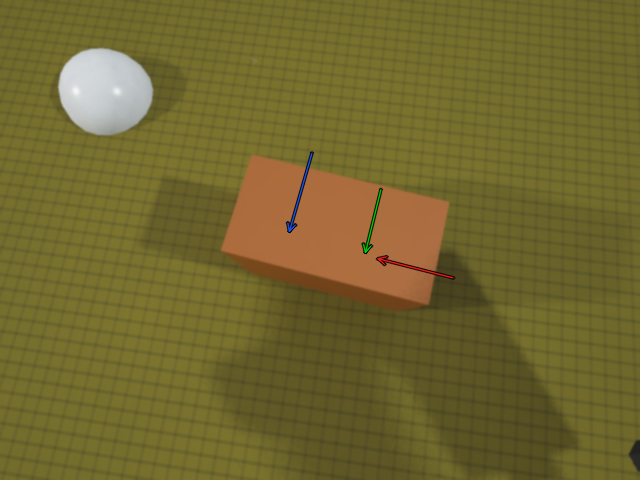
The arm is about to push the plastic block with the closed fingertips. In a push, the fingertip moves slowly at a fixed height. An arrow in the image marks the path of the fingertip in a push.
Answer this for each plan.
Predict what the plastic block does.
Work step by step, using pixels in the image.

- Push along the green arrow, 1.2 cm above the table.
Center of mass: [334, 243]
Path: [380, 189] to [365, 252]
Looking along the push, its line passes 1.9 cm left of the center of mass.
Pushing on the left turns it clockwise.
Answer: It slides, and turns clockwise by about 25° (seen from above).
